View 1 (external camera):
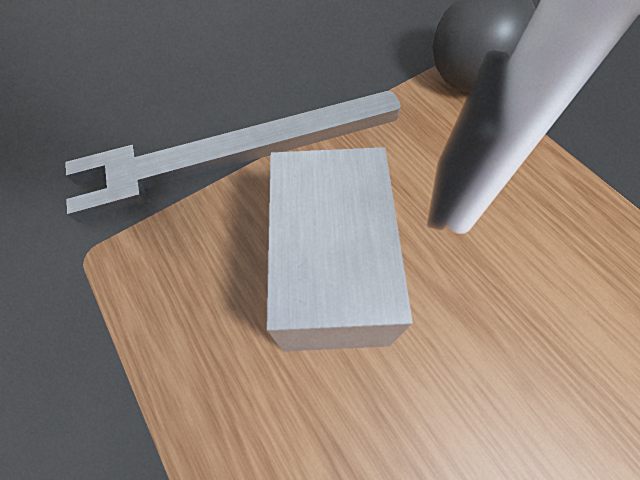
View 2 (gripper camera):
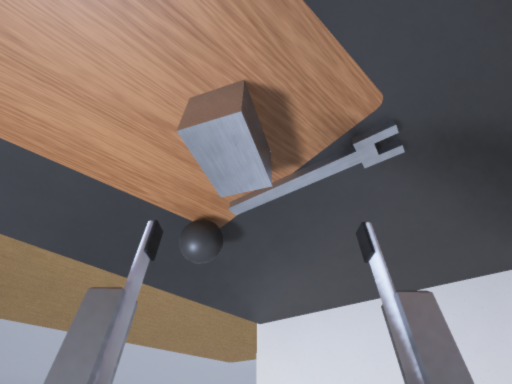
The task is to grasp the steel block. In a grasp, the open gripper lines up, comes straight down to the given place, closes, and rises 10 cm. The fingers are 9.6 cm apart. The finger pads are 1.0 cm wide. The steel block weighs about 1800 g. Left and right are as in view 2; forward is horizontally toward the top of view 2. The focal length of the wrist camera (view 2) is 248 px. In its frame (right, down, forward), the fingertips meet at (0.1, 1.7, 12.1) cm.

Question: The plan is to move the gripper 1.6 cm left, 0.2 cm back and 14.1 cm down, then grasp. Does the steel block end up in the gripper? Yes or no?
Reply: No

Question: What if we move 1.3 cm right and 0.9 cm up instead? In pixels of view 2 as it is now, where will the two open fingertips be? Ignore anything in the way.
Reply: (183, 241) and (391, 242)

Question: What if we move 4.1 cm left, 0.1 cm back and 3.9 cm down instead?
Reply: (110, 171) and (271, 172)

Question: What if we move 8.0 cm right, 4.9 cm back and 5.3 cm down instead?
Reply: (299, 206) and (424, 207)
